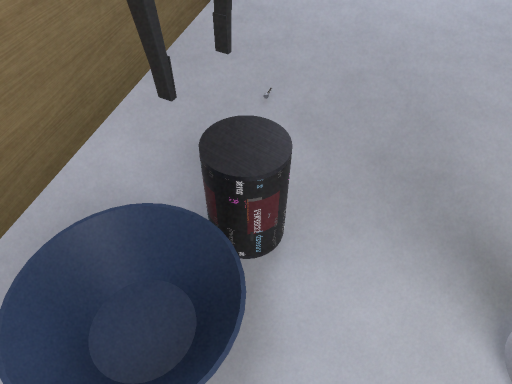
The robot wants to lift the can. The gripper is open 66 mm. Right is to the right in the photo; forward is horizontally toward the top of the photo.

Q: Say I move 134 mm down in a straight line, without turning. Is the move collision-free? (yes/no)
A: yes
